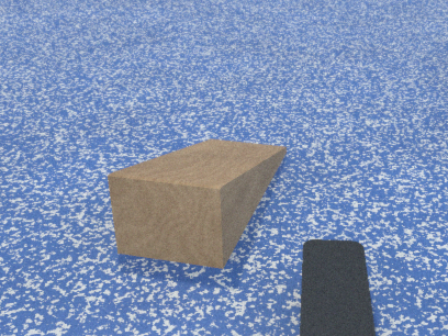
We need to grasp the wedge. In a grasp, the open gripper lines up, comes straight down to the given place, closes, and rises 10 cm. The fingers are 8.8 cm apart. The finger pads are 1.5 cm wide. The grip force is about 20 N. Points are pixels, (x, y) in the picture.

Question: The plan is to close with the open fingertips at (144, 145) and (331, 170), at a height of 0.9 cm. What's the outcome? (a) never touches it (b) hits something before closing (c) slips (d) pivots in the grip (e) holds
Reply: e
